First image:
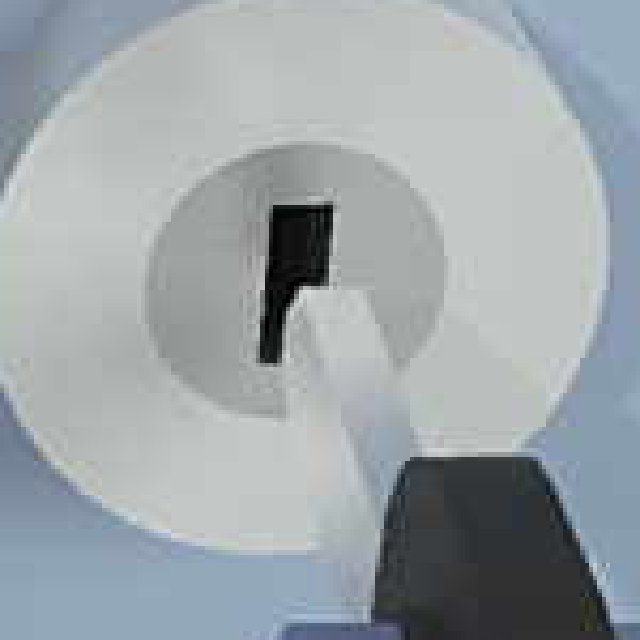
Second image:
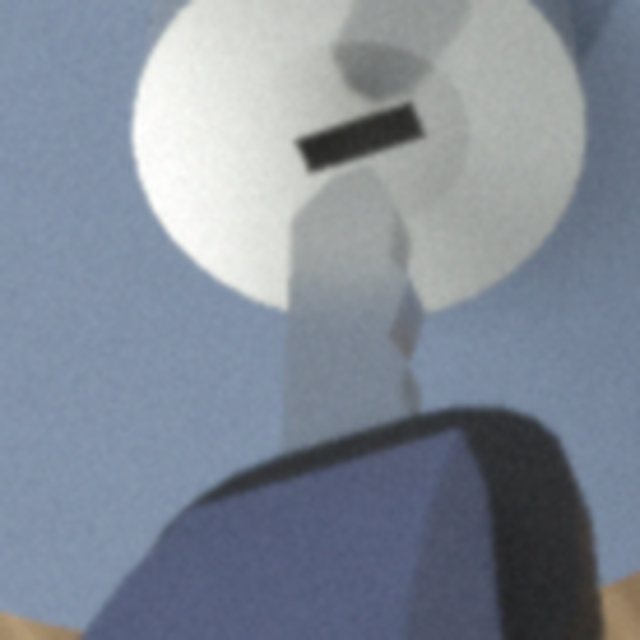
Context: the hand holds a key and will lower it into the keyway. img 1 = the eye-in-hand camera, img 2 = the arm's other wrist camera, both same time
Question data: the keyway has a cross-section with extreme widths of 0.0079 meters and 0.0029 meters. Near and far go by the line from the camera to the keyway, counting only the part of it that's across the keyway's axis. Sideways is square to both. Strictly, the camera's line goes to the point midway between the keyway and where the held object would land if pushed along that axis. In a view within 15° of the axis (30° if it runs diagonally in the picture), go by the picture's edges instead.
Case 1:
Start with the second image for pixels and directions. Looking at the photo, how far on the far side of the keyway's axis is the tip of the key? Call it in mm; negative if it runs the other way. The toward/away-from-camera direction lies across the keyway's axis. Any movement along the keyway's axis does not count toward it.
0
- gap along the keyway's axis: 6 mm
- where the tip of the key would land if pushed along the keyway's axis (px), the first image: [295, 284]
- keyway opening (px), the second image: [360, 137]
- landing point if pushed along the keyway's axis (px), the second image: [359, 137]
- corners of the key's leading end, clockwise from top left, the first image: [285, 316], [346, 316], [341, 364], [281, 364]
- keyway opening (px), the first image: [295, 284]
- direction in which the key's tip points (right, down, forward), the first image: [0.00, -0.53, 0.85]
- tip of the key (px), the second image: [359, 187]
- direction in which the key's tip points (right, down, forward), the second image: [0.01, -0.59, 0.81]
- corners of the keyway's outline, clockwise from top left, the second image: [292, 139], [411, 99], [427, 136], [309, 175]
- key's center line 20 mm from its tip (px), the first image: [389, 572]

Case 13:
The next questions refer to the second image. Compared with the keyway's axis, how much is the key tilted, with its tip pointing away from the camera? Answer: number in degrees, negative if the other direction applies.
0.0
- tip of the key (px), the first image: [313, 340]
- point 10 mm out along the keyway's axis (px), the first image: [327, 384]
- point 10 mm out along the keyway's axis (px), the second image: [360, 225]
